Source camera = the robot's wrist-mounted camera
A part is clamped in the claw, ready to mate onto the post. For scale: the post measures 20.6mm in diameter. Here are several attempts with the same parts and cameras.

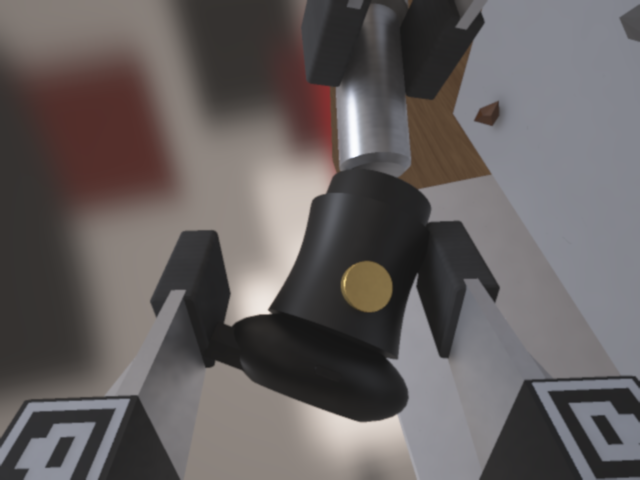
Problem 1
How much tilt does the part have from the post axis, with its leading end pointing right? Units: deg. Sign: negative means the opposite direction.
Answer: 21
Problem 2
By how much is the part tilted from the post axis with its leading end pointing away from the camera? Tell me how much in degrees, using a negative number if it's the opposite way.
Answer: 10
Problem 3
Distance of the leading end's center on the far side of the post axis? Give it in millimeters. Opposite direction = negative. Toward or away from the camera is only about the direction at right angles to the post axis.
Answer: 4.3
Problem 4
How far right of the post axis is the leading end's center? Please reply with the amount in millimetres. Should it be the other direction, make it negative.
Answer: 0.8
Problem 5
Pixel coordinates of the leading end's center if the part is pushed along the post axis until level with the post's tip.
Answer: (378, 177)

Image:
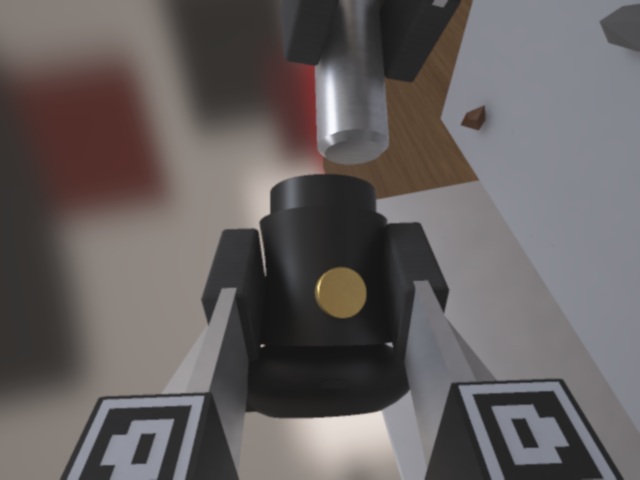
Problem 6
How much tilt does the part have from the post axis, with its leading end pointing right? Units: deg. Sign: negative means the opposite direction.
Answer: 1
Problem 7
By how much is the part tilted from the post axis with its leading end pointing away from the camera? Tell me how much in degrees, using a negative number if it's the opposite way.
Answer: 0
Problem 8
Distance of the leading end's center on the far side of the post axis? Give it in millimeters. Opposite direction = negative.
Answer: 4.2
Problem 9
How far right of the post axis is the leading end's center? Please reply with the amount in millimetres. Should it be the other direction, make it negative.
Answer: -9.4
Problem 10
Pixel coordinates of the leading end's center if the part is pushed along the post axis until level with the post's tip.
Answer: (321, 160)

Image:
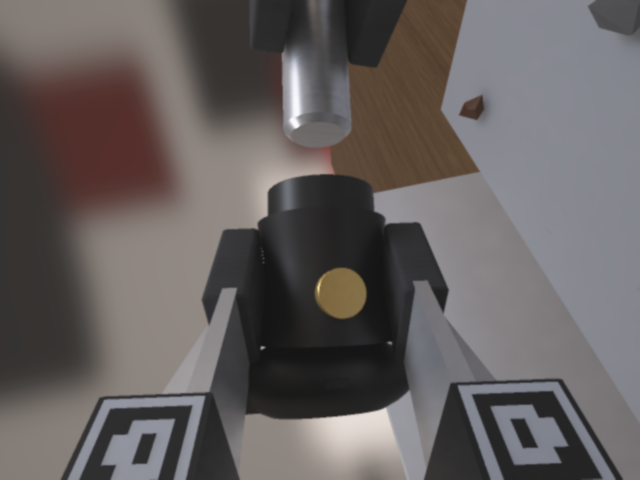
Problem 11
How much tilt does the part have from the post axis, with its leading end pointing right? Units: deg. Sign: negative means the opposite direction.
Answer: 0
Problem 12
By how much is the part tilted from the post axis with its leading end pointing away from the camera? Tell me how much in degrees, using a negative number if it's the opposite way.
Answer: 0
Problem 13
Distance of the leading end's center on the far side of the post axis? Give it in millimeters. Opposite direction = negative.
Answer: 0.0
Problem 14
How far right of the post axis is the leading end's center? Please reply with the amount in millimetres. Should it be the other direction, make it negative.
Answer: 0.0
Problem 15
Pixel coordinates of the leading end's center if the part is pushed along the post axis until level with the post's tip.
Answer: (317, 135)

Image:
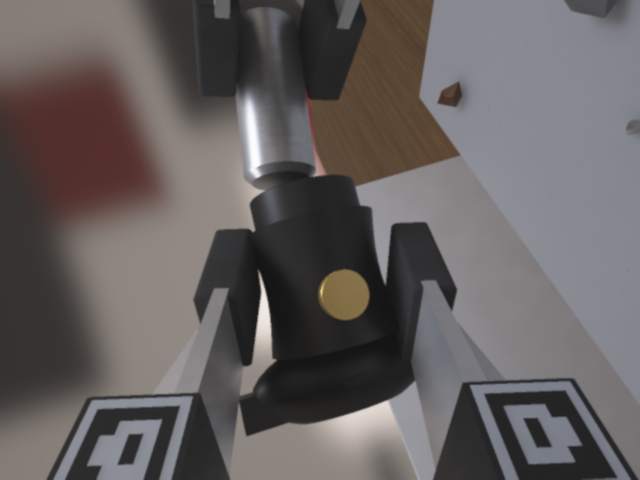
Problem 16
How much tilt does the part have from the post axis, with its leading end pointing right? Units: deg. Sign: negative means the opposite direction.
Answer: -6
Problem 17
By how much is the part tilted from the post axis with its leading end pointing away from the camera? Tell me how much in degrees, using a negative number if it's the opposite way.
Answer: -2
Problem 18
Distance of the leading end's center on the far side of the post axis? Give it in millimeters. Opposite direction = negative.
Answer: 2.5
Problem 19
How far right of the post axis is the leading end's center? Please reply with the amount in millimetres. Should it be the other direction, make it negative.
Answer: 5.5
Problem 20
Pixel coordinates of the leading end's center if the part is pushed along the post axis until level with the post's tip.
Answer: (300, 182)

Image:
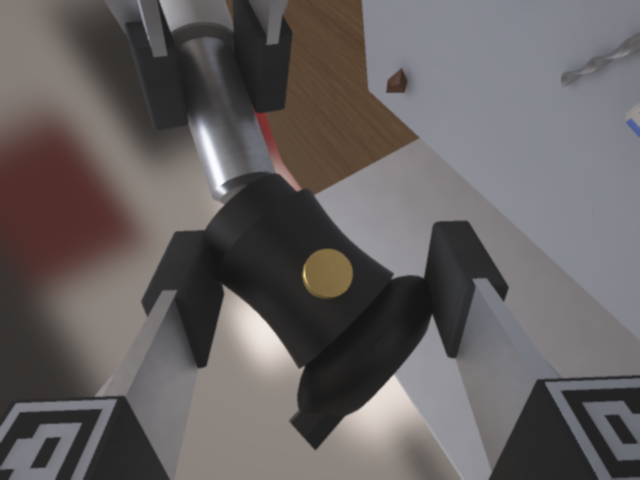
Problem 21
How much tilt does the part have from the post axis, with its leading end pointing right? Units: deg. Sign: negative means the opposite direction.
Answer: -25
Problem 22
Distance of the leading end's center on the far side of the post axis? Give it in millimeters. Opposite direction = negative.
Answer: -4.1
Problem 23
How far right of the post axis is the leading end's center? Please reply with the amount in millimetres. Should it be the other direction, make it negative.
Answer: -3.0
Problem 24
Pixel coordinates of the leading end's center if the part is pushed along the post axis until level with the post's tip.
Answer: (236, 192)

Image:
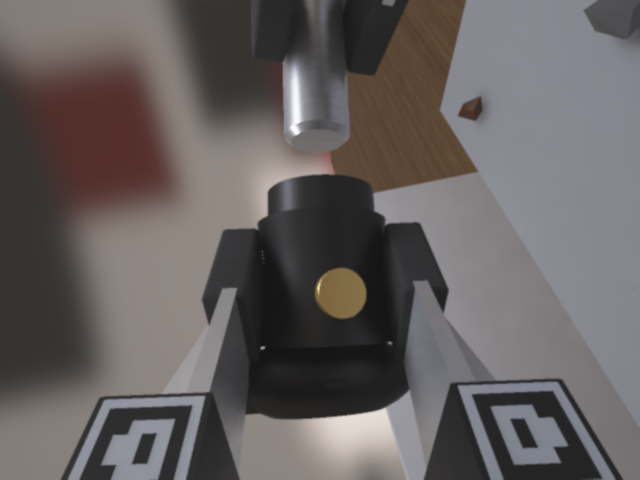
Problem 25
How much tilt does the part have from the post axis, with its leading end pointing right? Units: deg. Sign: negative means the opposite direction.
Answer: 0
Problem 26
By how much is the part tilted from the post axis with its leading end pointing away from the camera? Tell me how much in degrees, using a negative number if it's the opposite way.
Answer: 0
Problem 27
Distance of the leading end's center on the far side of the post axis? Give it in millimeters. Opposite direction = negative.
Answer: -4.4
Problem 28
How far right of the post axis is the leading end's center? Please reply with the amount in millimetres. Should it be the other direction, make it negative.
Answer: 0.2
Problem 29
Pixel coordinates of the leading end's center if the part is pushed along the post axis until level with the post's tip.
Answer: (317, 135)

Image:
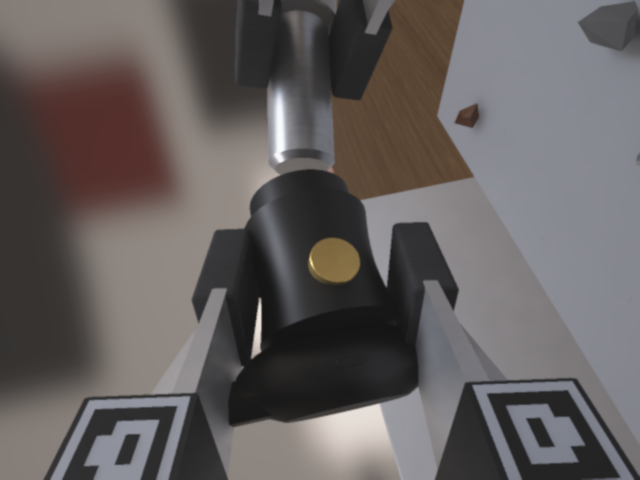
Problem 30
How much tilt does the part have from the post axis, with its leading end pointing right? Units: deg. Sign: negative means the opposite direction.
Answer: -10
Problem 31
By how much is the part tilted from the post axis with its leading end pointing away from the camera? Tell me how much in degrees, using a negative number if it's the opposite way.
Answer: 18
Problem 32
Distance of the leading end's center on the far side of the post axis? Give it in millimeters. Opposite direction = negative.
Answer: 1.6
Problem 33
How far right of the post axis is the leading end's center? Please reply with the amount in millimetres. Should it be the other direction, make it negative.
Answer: -1.0
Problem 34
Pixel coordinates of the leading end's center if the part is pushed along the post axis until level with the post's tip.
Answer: (298, 170)
